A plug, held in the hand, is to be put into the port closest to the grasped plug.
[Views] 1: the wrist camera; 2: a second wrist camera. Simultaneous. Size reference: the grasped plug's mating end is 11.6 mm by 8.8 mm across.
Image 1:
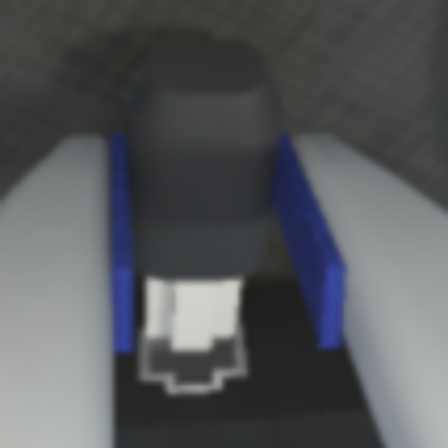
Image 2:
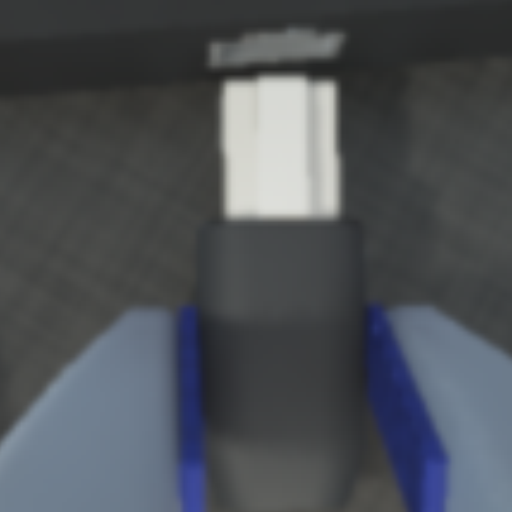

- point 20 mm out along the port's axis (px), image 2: [294, 235]
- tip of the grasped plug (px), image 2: [277, 88]
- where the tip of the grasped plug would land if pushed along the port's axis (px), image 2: [274, 57]
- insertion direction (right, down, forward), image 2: [-0.08, -0.96, 0.26]
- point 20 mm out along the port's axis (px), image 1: [186, 256]
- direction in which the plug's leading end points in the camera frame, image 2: [0.00, -0.96, 0.27]
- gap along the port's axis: 3.5 mm

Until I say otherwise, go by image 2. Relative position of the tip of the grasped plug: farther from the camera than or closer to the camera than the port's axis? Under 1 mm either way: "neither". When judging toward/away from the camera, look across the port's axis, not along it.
farther

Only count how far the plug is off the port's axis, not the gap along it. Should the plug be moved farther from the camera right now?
No
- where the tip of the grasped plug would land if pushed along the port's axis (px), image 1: [190, 334]
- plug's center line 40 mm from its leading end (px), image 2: [282, 461]
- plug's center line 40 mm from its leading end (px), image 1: [205, 99]
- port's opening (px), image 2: [275, 50]
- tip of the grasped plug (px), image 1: [189, 318]
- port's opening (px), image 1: [192, 351]

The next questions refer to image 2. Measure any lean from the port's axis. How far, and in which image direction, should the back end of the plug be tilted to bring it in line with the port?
5° to the right

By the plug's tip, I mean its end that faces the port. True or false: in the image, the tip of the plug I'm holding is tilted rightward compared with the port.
True
